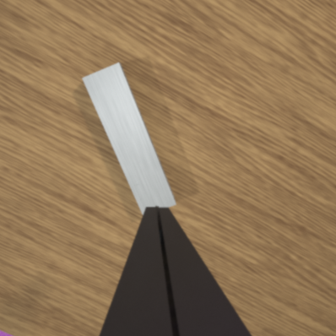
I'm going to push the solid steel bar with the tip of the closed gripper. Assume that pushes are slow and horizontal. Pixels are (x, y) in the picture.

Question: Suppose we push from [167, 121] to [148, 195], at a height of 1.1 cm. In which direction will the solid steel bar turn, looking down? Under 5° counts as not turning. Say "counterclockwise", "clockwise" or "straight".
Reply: clockwise

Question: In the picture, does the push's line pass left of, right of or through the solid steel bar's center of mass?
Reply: Right of it

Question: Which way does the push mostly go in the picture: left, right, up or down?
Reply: down
